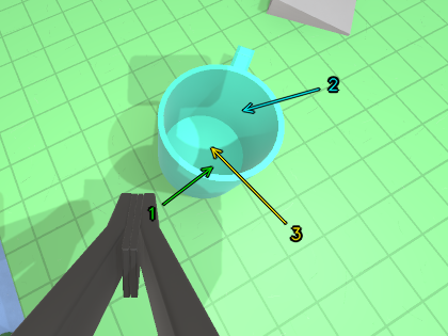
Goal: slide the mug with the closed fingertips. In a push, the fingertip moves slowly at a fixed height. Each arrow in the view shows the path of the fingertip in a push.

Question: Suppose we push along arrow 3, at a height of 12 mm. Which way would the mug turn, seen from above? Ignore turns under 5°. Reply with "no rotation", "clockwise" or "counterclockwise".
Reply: no rotation
